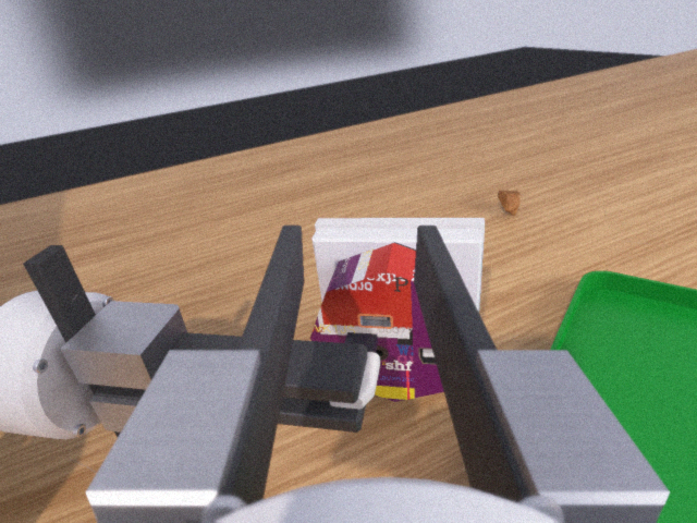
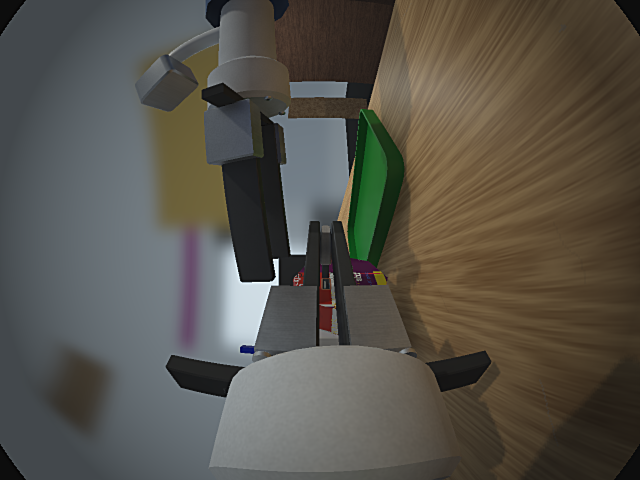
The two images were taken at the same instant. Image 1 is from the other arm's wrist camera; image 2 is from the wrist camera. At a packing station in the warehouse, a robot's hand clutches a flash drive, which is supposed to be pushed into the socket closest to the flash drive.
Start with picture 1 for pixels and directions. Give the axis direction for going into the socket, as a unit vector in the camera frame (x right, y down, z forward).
[0.20, -0.52, 0.83]

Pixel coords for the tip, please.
(362, 337)

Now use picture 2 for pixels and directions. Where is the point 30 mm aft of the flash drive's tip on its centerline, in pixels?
(325, 233)

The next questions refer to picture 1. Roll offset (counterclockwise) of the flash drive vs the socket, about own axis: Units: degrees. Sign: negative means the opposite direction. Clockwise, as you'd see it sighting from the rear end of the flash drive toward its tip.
-0.5

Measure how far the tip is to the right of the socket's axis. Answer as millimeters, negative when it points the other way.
-3.5

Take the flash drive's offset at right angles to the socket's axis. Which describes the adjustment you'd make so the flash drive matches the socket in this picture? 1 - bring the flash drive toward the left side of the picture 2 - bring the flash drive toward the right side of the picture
2

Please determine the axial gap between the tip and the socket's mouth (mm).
11.2 mm

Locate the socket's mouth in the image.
(375, 321)

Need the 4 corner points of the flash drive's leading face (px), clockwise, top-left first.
(347, 331), (377, 333), (378, 342), (348, 340)

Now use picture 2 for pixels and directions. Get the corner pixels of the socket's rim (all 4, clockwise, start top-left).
(322, 278), (329, 278), (330, 289), (322, 289)

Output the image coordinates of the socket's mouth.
(326, 283)

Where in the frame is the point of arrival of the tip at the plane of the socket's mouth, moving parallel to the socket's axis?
(325, 286)

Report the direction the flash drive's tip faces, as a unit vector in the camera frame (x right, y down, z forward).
[0.00, 0.90, 0.43]

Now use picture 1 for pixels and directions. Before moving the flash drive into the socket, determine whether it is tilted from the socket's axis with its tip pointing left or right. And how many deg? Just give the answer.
0.0°

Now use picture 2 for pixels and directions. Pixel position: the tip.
(325, 273)

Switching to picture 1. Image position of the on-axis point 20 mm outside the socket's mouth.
(367, 354)

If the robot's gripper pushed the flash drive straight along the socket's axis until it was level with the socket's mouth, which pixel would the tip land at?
(367, 319)
